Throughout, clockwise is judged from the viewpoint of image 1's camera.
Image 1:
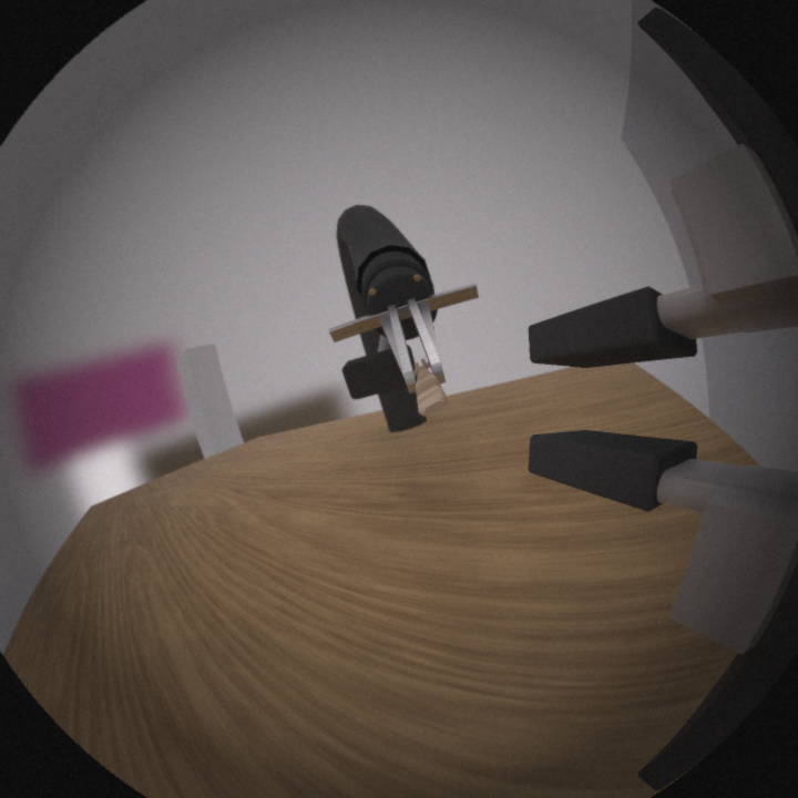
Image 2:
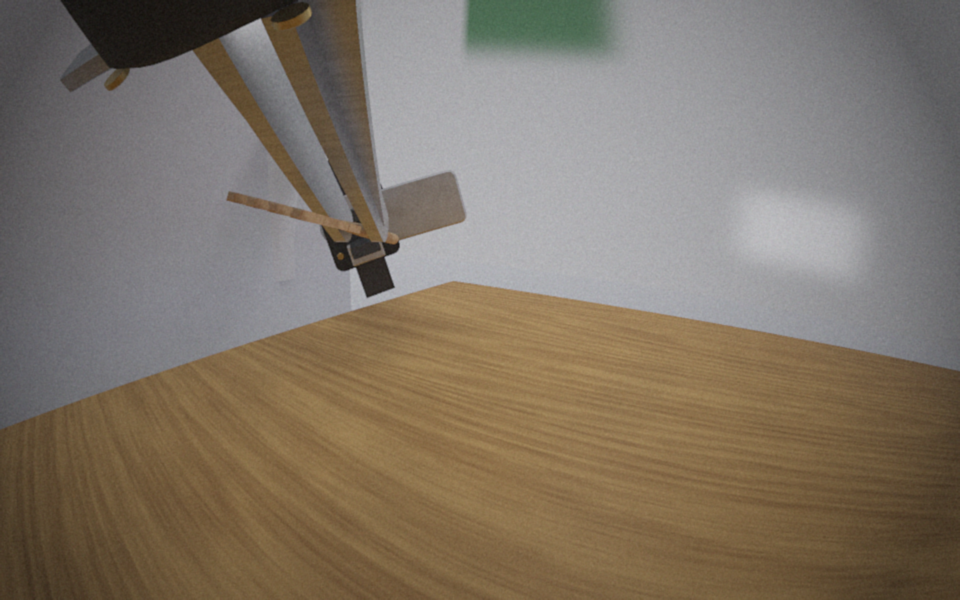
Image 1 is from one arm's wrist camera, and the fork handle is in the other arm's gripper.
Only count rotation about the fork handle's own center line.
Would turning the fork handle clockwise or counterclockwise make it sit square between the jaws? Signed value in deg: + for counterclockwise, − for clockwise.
-15
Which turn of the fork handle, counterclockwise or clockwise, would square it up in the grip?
clockwise
